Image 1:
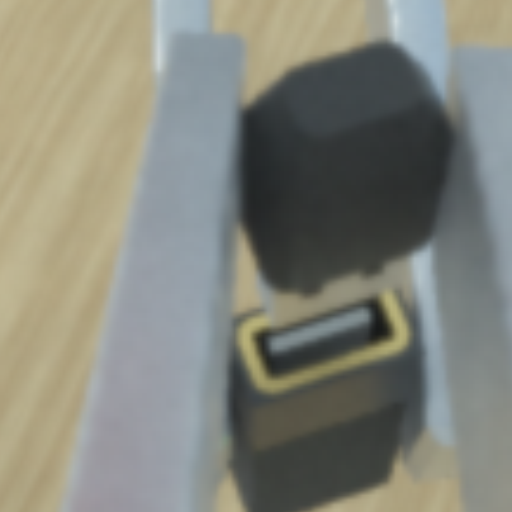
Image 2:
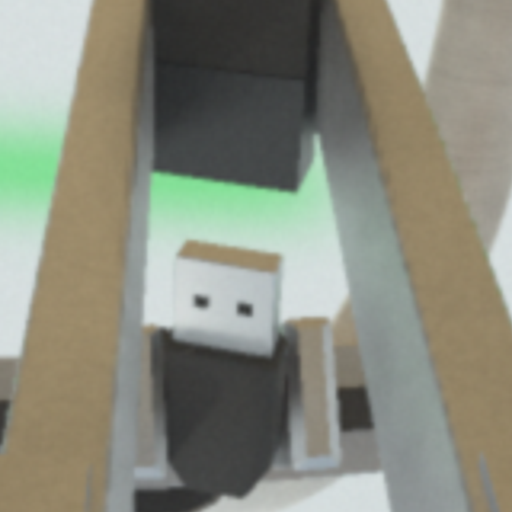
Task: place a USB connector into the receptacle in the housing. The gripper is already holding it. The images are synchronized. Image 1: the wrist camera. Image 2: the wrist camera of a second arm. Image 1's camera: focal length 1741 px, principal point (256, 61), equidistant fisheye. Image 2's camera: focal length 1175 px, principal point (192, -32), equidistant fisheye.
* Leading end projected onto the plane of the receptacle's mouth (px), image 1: (324, 334)
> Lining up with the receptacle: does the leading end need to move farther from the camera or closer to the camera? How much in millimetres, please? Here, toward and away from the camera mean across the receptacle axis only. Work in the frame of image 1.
0.1 mm closer
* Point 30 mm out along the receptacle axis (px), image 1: (340, 191)
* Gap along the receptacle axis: 11.4 mm
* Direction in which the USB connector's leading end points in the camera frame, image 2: [0.03, -0.96, -0.27]
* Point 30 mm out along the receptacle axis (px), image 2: (223, 383)
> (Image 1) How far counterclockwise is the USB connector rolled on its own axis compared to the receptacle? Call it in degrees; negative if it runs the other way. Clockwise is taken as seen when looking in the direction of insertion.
0
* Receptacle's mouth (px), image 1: (323, 335)
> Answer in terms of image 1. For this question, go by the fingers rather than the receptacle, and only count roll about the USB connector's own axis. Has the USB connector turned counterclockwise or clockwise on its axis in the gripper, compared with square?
Counterclockwise
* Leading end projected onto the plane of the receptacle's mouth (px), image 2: (233, 166)
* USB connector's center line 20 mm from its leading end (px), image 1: (341, 182)
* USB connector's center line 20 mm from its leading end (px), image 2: (223, 392)
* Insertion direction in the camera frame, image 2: [0.02, -0.96, -0.27]
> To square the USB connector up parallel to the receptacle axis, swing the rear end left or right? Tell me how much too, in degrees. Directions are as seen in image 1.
0 degrees
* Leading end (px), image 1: (329, 286)
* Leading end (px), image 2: (229, 254)
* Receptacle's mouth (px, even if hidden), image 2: (233, 165)
